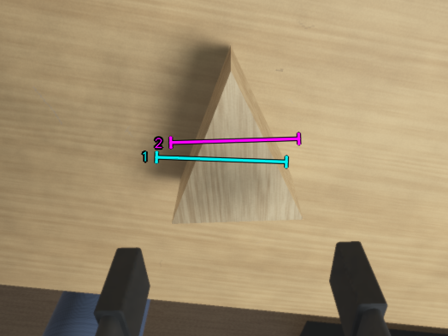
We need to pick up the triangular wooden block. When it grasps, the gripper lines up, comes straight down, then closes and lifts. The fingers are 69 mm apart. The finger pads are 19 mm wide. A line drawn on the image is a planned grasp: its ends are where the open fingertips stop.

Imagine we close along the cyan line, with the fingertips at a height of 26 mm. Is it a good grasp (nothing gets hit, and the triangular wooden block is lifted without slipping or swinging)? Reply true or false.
false
